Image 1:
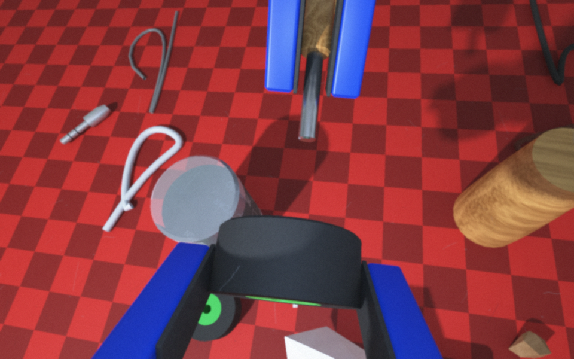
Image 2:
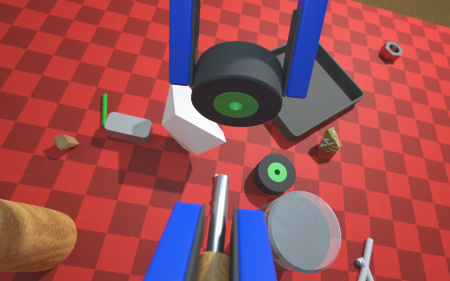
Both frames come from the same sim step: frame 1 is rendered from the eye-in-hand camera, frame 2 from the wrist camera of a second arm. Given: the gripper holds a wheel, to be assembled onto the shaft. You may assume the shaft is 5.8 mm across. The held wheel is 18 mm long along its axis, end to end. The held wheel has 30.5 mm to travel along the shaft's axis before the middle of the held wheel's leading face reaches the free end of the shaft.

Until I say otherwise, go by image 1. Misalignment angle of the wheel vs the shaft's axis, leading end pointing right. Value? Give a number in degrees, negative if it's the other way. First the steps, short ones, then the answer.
Leading end at (290, 235)
10 mm back along its center line: (286, 270)
If it were straight, that would be at (286, 270)
The difference has a component of 0.0 px left
At about 3.59 px/mm, that's 0.0 / 3.59 = 0.0 mm
Its back end leans asin(0.0 / 10) = 0° that way
Final answer: 0
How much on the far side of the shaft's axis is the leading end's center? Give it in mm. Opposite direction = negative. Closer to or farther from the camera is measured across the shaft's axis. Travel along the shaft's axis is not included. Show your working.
Image 1: leading end at (290, 235), shaft at (306, 140)
Image 2: leading end at (235, 106), shaft at (222, 177)
Let g be the gap along the axis, d the offset away from image 1's camera, and s the offset to the right in image 1
s ≈ -2.3 mm
In image 1 it looks 27.2 mm out along the axis: 0.97 g + 0.22 d = 27.2
In image 2 it looks 31.5 mm out along the axis: 0.84 g - 0.55 d + 0.01 s = 31.5
Solving: g = 30.5 mm, d = -10.8 mm
Final answer: -10.8
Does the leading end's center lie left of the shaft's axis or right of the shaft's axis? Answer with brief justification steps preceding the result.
Leading end at (290, 235), shaft at (306, 140)
Gap along the axis ≈ 30.5 mm
Pushed straight on, it lands at (300, 131)
Its miss has a component of 7.3 px left
Scale that way ≈ 3.2 px/mm
Offset = 7.3 / 3.2 = 2.3 mm
Final answer: left
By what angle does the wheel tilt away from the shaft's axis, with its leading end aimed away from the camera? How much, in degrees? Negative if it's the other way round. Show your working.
If it were straight, the wheel would be seen about 94° from end-on
It's seen about 77° from end-on
Its back end leans 94 - 77 = 17° towards the camera, so its leading end points away from the camera
Final answer: 17
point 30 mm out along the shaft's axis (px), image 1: (297, 232)
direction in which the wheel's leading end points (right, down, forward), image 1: [0.11, -0.92, 0.38]
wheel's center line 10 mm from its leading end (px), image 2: (237, 87)
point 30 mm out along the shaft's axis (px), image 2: (228, 124)
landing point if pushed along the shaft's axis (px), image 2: (231, 161)
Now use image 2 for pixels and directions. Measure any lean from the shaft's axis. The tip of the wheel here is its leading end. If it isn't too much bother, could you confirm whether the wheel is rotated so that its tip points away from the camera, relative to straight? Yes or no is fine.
Yes
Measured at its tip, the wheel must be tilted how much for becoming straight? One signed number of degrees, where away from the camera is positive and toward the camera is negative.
-17°
